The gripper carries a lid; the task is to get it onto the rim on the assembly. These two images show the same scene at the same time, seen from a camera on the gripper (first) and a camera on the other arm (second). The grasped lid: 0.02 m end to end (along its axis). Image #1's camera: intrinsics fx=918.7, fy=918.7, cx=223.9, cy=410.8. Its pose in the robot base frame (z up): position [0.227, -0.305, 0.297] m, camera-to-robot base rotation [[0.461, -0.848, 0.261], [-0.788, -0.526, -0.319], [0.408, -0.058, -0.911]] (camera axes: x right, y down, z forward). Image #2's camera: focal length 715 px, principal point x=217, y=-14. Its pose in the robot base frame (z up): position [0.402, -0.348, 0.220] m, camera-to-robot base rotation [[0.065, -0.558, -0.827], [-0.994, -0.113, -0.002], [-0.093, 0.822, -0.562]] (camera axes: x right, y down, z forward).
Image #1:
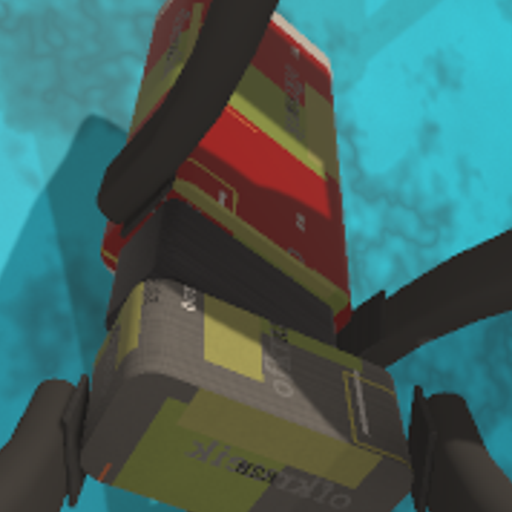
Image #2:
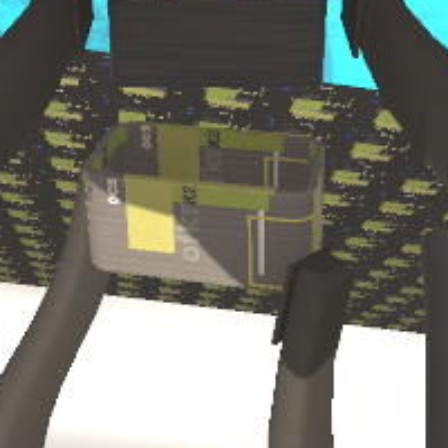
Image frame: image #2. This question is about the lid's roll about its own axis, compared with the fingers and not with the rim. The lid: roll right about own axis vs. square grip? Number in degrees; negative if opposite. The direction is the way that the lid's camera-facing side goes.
+27.0
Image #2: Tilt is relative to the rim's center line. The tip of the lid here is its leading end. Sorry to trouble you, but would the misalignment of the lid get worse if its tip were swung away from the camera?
Yes
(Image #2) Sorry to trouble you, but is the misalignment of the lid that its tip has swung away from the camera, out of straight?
Yes
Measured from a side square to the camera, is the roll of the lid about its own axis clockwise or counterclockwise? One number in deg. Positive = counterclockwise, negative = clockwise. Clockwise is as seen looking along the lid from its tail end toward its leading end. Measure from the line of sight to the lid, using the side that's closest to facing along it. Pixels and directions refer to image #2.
+13.5
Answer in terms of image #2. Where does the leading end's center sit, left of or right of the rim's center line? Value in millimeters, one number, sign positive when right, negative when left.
-2.3
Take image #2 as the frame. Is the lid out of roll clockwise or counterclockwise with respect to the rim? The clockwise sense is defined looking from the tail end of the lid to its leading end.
counterclockwise
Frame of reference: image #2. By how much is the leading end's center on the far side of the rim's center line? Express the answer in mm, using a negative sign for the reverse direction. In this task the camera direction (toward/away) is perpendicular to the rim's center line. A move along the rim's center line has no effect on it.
-9.0
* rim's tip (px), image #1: x=224, y=355
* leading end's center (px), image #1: x=246, y=375
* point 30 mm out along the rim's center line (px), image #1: x=215, y=488
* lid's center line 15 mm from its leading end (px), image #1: x=248, y=444
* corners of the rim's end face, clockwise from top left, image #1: x=161, y=259, x=344, y=383, x=277, y=436, x=98, y=326
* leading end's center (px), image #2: x=205, y=153
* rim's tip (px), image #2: x=217, y=66
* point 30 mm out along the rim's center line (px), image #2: x=217, y=194
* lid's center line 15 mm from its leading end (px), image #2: x=208, y=221
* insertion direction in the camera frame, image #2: [0.00, -0.94, -0.33]
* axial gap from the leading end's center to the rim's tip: 14.2 mm
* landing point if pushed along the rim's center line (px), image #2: x=205, y=87
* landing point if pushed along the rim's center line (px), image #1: x=248, y=317
